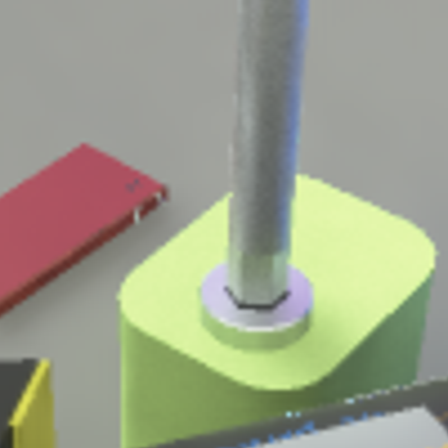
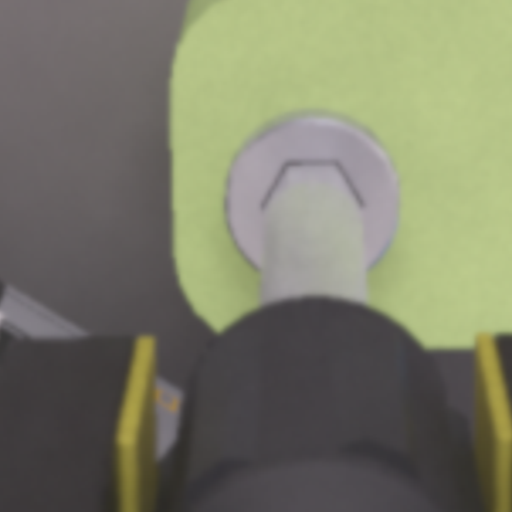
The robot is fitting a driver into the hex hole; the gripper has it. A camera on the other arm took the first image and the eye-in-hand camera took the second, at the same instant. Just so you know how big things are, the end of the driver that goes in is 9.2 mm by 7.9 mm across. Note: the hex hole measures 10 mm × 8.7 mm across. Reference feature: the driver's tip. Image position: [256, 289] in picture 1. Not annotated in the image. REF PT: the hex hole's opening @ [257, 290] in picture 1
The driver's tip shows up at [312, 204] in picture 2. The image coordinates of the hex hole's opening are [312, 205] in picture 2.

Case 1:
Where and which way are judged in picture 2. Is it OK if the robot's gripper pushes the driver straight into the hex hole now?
Yes. It's lined up and straight, so guide it straight in.

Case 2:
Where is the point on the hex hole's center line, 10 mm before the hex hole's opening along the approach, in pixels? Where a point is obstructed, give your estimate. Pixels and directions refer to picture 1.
[260, 237]

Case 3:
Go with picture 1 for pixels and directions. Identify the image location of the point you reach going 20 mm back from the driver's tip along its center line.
[263, 179]

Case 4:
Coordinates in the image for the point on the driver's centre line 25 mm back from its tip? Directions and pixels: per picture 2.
[313, 273]

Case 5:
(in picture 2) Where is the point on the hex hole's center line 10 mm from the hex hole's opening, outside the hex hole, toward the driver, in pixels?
[312, 232]

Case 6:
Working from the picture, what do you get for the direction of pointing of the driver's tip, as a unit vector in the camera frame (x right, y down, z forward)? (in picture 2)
[0.02, -0.31, 0.95]

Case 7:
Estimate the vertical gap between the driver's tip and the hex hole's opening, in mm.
0

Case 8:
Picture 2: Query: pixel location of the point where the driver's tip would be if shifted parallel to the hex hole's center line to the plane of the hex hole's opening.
[312, 203]

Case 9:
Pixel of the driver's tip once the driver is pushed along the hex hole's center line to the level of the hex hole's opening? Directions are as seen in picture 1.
[256, 290]

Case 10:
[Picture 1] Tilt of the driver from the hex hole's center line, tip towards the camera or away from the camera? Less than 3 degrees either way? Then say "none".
none

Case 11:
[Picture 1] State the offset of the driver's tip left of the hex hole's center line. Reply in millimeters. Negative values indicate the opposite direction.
0

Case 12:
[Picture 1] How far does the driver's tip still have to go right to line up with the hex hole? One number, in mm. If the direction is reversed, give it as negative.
0
